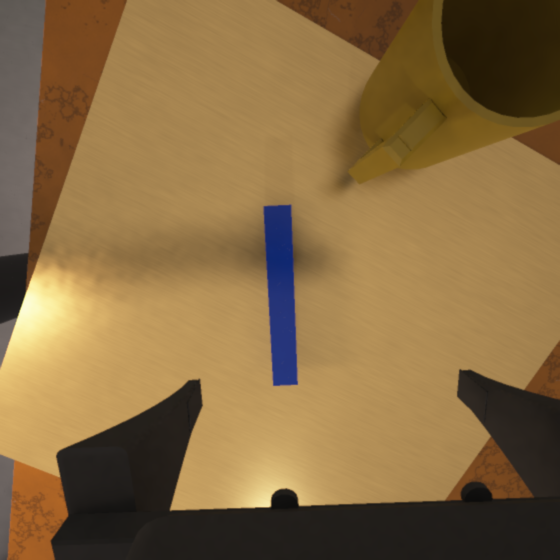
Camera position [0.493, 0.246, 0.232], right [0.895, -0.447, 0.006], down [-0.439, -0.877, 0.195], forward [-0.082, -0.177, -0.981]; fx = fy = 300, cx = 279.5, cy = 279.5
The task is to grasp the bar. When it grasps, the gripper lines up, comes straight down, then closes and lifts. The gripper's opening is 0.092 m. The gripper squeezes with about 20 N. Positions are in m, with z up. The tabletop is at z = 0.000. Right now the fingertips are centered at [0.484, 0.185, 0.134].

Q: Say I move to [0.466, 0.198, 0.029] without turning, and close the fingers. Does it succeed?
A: No.
